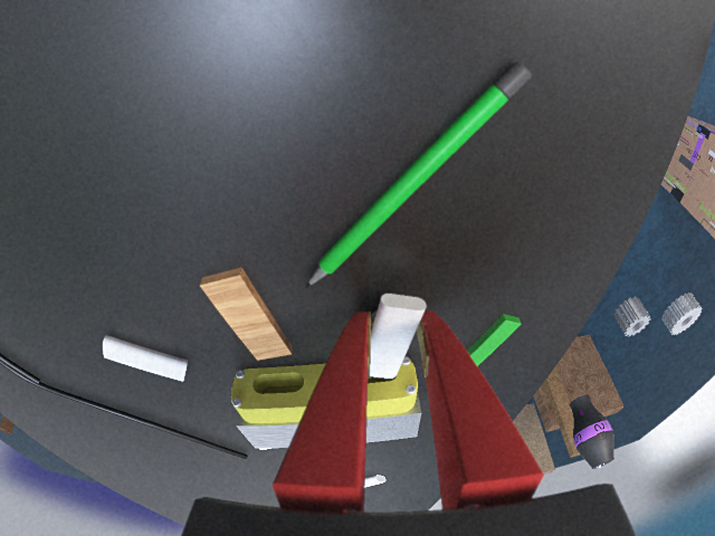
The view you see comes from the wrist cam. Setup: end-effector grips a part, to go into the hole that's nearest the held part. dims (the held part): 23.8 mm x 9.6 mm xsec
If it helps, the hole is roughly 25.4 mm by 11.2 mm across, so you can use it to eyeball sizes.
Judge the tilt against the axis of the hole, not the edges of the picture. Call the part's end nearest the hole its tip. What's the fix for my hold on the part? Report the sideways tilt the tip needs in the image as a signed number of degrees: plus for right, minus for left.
13°
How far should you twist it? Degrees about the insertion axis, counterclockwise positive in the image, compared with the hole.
+6
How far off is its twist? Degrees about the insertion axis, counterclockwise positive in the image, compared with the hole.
-6
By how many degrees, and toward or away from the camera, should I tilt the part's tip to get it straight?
3 degrees, away from the camera.
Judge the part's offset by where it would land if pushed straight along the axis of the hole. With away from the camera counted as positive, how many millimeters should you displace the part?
3.7 mm
